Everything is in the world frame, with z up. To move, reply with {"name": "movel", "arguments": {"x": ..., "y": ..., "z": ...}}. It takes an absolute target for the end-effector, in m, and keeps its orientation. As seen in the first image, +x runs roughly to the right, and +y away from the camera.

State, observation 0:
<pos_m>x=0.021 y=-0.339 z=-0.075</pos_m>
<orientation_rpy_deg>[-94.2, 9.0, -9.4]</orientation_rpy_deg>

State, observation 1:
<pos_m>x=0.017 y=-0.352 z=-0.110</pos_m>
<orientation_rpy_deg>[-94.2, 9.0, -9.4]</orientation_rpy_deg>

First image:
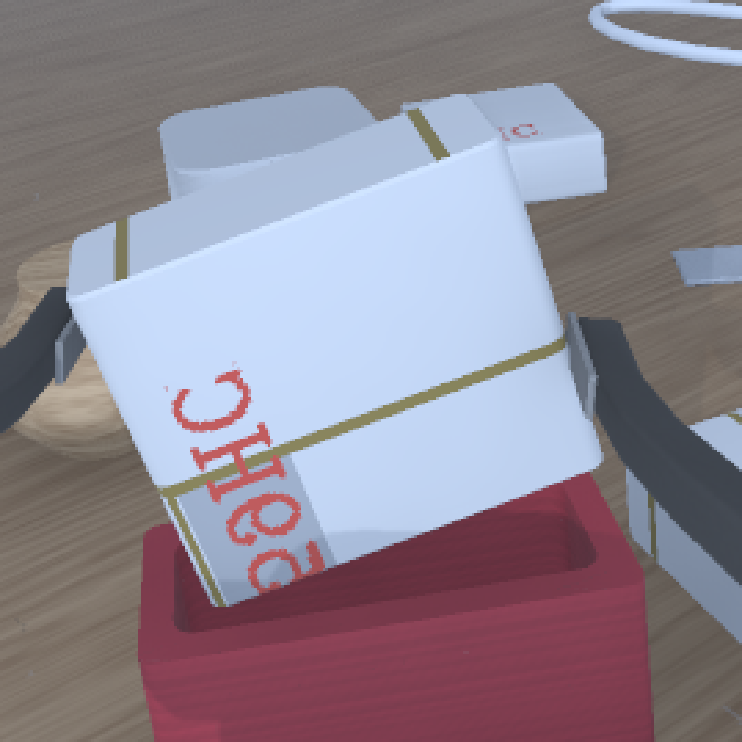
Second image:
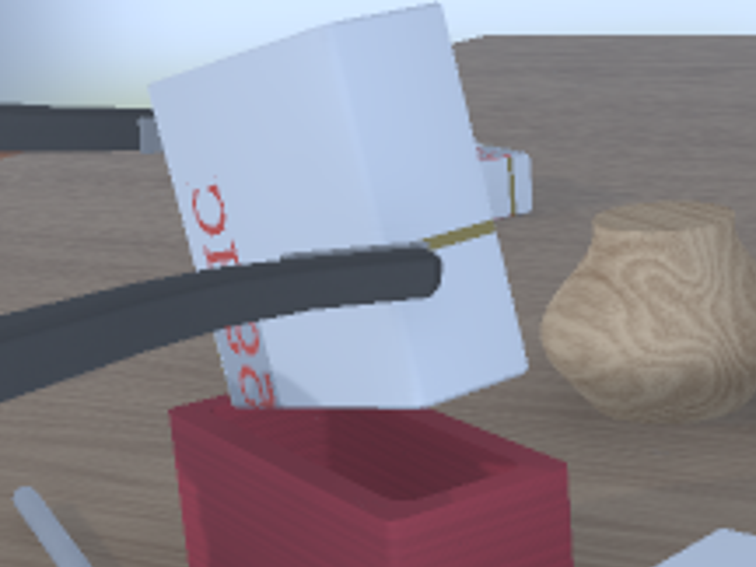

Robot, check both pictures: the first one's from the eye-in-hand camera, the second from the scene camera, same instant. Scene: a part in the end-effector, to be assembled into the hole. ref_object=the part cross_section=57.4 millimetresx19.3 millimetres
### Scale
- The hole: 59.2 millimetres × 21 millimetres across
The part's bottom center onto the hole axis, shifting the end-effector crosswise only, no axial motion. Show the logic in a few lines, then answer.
Now at x=0.017 y=-0.352 z=-0.110
Move by x=-0.004 y=-0.001 z=0.000
x: 0.017 - 0.004 = 0.013
y: -0.352 - 0.001 = -0.353
z: -0.110 + 0.000 = -0.110
So: {"name": "movel", "arguments": {"x": 0.013, "y": -0.353, "z": -0.110}}

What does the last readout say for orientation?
[-94.2, 9.0, -9.4]

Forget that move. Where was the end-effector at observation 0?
x=0.021 y=-0.339 z=-0.075

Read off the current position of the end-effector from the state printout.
x=0.017 y=-0.352 z=-0.110
